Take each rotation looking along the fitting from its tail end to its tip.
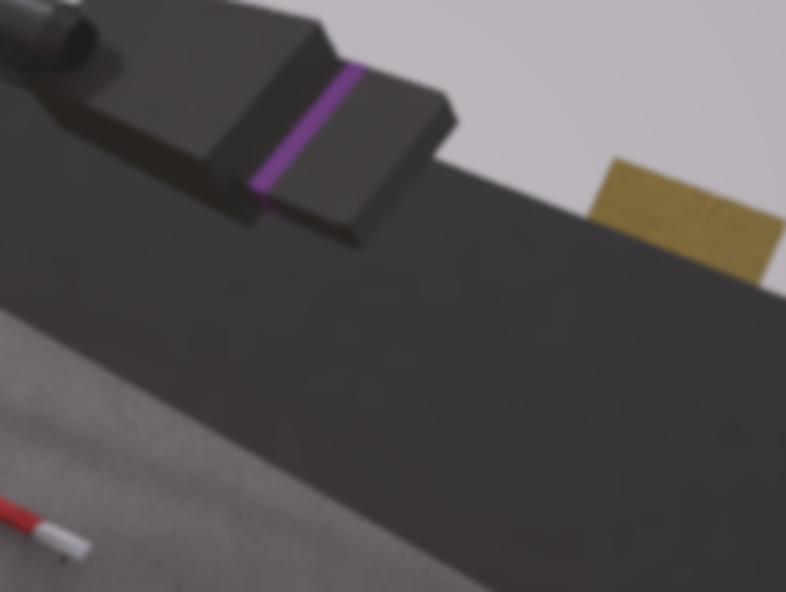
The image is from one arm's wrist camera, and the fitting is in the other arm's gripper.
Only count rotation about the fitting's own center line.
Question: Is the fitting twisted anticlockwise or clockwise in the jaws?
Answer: Anticlockwise
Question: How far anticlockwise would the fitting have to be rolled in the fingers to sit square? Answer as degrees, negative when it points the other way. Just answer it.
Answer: -22
